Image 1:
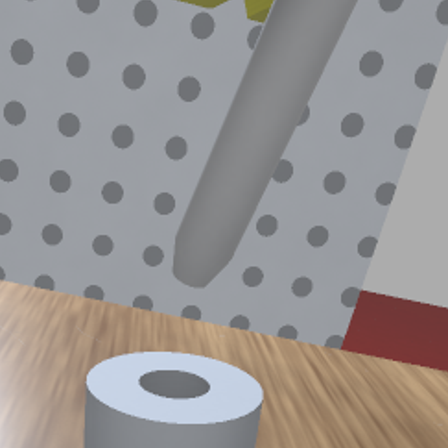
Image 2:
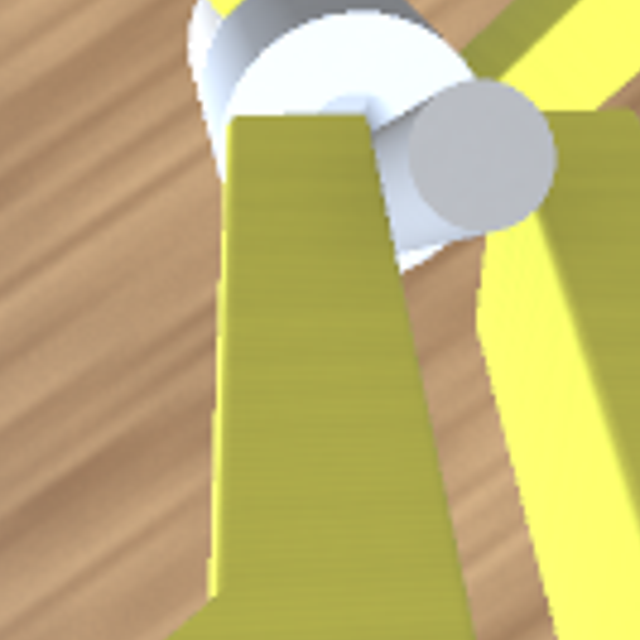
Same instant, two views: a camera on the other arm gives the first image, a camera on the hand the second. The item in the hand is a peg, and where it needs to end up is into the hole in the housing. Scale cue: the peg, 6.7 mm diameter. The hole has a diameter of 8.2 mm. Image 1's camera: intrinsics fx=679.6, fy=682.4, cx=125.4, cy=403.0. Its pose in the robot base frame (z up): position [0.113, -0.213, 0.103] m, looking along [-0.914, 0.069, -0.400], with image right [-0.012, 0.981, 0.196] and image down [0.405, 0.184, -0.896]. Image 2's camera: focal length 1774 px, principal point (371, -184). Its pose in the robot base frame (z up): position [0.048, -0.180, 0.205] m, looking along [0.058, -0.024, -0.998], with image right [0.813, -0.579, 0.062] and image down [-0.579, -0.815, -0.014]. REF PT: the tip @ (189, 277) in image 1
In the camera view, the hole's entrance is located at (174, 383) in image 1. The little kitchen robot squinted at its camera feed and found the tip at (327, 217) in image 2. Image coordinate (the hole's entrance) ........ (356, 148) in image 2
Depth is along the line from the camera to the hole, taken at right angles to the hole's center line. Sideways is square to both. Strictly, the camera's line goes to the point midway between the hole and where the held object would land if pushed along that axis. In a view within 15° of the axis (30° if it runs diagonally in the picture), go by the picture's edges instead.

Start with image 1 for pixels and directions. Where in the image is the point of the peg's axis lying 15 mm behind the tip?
(247, 149)
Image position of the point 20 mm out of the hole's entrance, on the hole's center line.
(191, 203)
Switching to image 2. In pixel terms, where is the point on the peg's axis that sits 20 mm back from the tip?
(384, 194)
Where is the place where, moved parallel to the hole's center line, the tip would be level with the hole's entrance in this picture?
(306, 169)
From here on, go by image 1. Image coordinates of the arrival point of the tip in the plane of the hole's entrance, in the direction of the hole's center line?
(180, 371)
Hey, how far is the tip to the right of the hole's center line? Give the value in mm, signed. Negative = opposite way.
1
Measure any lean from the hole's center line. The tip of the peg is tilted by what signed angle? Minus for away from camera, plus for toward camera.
-12°
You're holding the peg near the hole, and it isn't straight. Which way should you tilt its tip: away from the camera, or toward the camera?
toward
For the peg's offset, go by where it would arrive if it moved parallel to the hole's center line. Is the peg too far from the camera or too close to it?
Too far from the camera, by 4 mm.
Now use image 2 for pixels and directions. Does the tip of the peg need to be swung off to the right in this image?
Yes.
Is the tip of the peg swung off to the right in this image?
No.
